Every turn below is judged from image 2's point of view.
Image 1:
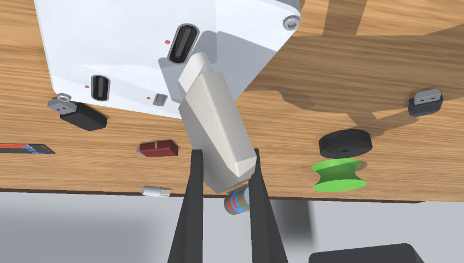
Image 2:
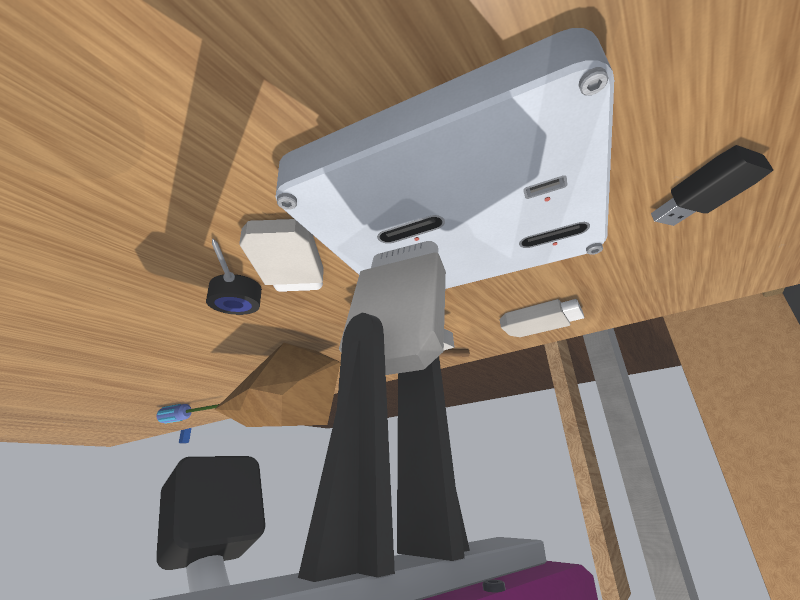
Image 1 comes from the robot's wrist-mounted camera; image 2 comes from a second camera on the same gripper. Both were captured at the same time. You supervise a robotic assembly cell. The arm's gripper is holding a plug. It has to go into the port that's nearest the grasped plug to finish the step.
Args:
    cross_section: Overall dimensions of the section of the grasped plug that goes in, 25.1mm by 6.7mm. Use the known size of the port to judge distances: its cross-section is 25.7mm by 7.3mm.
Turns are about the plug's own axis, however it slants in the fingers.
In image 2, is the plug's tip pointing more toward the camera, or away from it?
away
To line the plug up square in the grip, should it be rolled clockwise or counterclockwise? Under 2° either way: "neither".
counterclockwise
